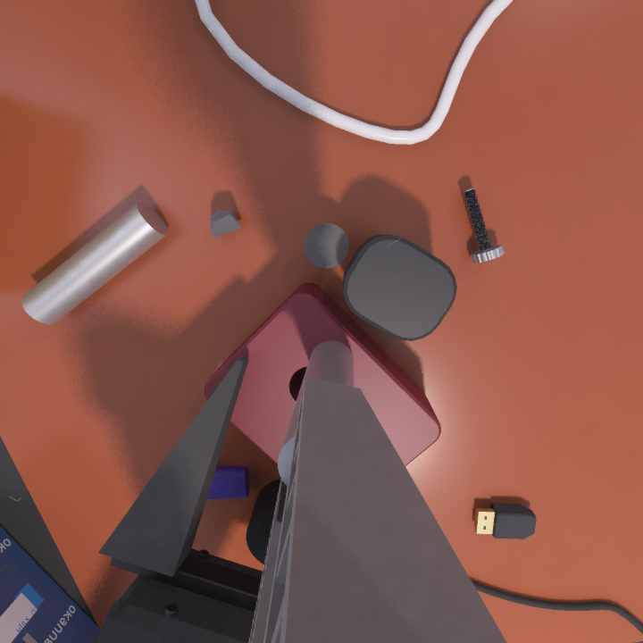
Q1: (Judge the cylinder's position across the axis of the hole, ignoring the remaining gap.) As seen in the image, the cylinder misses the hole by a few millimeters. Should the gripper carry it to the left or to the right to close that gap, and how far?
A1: To the left, 8 mm

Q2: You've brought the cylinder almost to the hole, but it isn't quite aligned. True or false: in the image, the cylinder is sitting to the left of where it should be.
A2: False

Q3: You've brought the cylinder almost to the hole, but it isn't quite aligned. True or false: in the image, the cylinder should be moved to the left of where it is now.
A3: True

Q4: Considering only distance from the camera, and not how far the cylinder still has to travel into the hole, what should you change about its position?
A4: Move it farther from the camera

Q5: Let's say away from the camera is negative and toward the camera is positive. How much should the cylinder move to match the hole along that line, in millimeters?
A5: -13 mm

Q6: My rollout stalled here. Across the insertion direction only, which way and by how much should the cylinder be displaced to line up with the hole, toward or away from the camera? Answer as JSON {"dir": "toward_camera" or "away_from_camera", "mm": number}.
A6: {"dir": "away_from_camera", "mm": 13}
